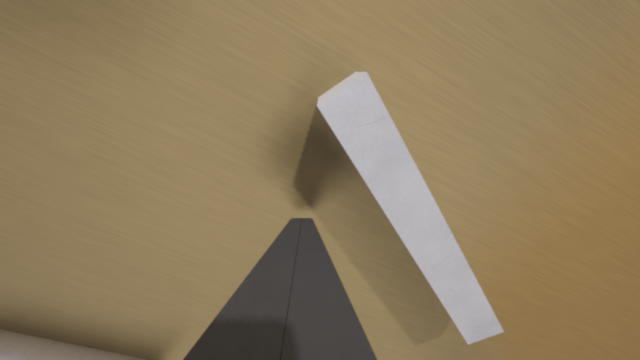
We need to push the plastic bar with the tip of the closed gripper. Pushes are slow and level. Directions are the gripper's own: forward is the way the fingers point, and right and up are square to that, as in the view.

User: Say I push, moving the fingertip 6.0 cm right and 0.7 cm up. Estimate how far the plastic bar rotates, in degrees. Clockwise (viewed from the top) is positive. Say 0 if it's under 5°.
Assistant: 14

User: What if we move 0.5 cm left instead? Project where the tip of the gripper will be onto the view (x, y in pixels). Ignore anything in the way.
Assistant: (291, 221)

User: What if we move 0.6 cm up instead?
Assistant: (301, 211)

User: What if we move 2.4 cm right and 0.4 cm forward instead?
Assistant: (350, 217)

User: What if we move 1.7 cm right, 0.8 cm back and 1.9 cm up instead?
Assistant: (339, 195)
